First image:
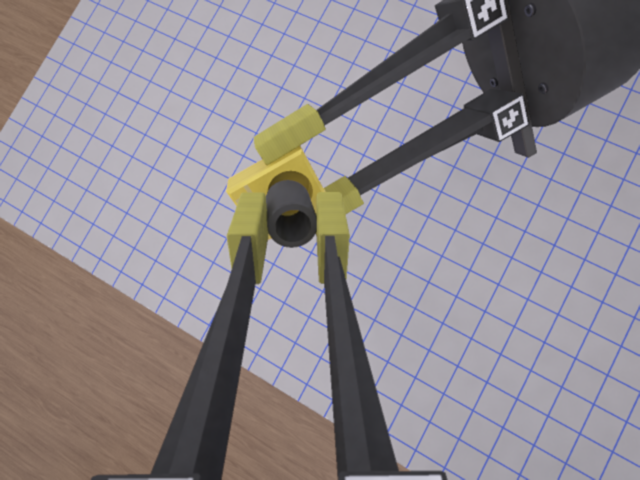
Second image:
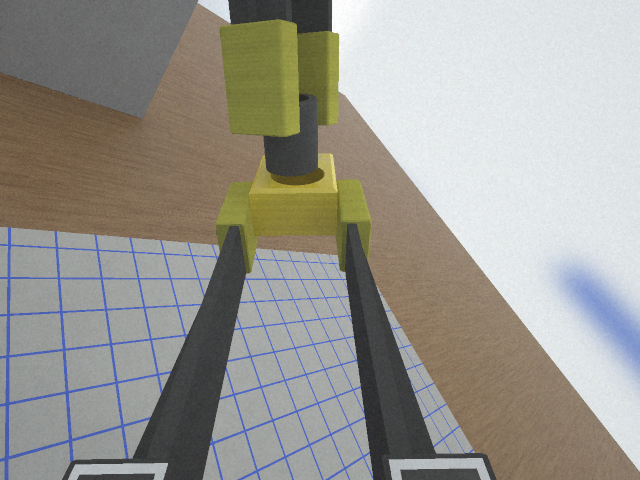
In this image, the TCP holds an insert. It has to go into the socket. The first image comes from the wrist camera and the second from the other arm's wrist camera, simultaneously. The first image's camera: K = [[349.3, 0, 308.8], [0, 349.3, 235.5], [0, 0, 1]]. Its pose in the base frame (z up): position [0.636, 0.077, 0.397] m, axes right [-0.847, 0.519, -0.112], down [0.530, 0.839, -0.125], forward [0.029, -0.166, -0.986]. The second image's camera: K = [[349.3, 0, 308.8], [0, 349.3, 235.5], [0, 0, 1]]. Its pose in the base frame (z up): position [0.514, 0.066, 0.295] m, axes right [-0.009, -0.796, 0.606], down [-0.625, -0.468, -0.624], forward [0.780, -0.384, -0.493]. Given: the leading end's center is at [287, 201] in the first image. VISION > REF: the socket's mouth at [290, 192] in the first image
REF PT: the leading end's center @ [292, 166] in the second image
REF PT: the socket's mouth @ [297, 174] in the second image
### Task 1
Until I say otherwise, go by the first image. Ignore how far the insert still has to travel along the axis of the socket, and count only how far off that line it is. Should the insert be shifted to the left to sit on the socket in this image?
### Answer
No

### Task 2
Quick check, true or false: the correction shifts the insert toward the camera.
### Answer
True

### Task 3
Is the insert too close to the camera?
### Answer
No.

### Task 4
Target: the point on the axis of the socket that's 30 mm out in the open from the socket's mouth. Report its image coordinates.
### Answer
[297, 221]

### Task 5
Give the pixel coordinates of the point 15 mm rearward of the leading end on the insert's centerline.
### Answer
[290, 215]

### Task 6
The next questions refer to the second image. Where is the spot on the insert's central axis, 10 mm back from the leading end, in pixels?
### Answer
[291, 141]

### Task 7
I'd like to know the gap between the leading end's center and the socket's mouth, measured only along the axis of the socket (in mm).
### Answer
2.2

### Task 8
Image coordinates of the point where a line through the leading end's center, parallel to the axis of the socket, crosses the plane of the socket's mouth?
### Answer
[292, 171]

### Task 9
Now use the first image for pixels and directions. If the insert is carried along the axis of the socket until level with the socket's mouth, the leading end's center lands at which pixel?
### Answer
[287, 199]

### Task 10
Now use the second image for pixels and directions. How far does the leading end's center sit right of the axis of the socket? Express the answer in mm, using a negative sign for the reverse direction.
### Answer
-2.0

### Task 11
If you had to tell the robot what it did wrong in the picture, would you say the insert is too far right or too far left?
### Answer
I'd say it's too far left.

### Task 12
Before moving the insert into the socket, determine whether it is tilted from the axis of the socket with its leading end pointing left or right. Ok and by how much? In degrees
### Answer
0.0°
